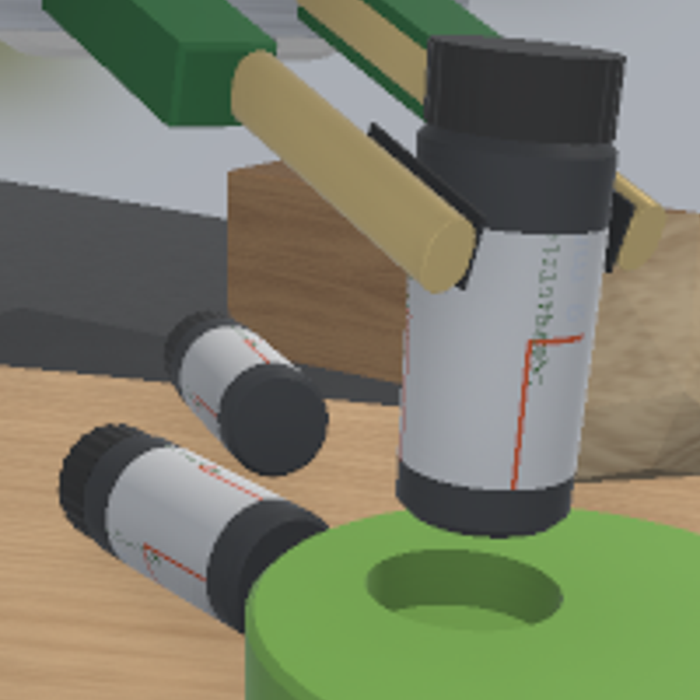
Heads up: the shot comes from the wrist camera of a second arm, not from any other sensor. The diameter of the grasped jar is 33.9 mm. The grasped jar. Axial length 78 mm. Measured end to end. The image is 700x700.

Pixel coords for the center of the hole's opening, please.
[464, 587]
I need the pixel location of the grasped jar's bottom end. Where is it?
[482, 508]
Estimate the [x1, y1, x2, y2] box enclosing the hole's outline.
[365, 549, 562, 631]
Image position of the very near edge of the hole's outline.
[460, 629]
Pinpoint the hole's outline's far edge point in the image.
[468, 550]
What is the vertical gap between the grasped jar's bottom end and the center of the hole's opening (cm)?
1.78 cm
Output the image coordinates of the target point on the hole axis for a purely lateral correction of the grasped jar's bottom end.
[472, 503]
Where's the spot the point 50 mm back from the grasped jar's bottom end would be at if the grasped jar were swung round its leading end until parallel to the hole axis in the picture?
[509, 231]
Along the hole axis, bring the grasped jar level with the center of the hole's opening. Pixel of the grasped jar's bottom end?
[473, 593]
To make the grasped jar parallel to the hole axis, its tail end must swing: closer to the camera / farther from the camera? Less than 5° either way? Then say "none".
none
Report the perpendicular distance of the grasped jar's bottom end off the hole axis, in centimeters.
0.31 cm
